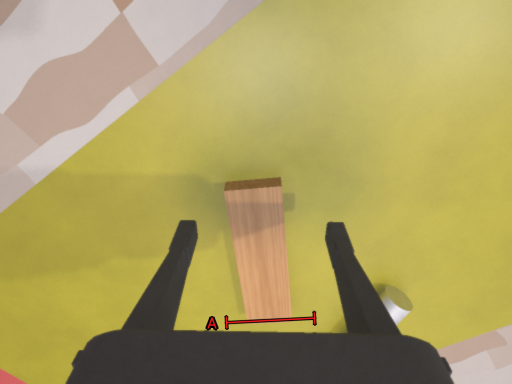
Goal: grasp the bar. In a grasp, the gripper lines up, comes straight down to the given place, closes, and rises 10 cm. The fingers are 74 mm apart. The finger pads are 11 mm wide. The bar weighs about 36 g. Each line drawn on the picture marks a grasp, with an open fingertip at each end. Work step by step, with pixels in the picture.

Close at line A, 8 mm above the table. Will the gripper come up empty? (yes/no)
Open fingertips: (226, 322) and (314, 318)
Way in: clear.
The fingers overlap it by 4 mm from their tips.
Width at the pads: 36 mm
Once gripped, the pads press on it head-on.
Weight: about 36 g
Center of mass: (262, 259), 63 mm horizontally from the middle of where it's gripped
The pads can hold that.
Answer: no
